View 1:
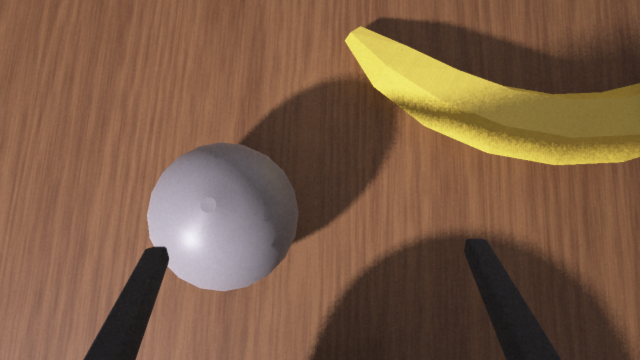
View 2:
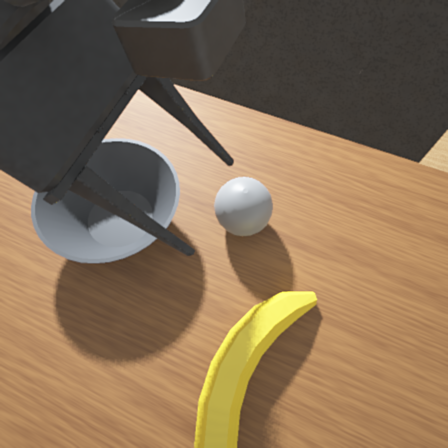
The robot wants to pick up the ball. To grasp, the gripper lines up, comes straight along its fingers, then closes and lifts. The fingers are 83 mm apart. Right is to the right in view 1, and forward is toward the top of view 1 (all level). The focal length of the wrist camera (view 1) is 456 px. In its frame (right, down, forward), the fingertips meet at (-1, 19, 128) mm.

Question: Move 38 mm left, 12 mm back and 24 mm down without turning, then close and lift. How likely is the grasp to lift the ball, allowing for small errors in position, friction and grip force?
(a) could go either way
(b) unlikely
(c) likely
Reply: b
